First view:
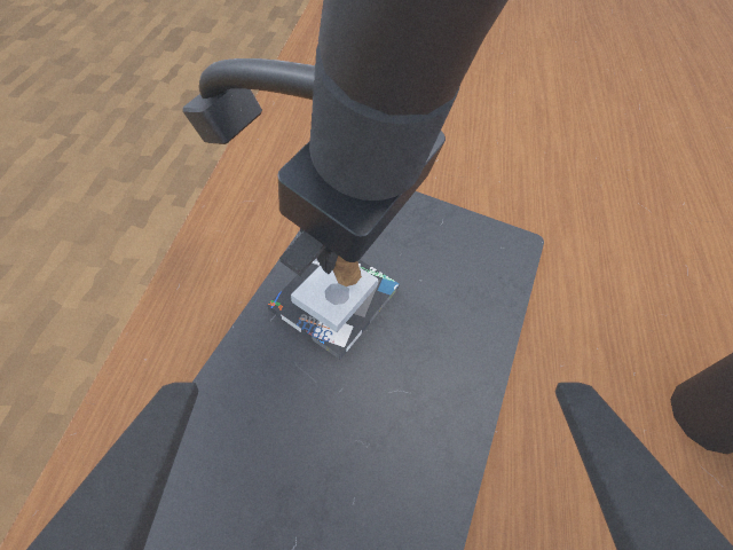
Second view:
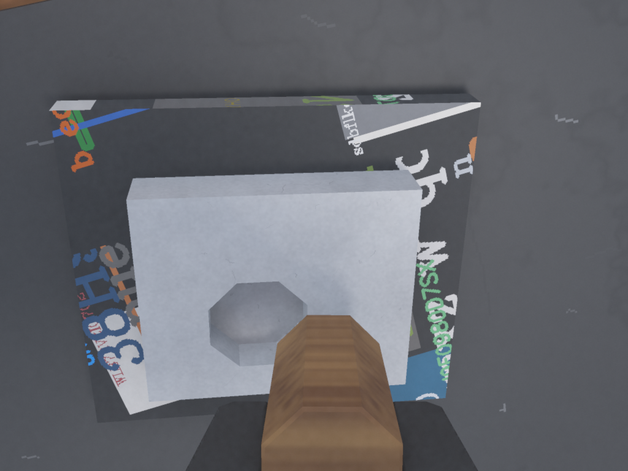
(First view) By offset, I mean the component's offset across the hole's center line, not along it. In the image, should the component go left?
Yes

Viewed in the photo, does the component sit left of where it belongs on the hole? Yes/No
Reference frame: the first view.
No

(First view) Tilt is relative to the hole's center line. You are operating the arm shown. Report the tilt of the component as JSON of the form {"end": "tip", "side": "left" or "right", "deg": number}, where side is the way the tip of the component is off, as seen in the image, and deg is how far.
{"end": "tip", "side": "right", "deg": 15}

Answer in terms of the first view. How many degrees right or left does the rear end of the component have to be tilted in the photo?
15° right.

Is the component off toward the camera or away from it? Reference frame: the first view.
away

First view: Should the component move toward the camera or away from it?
toward

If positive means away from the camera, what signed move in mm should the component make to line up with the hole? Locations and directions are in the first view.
-9.0 mm
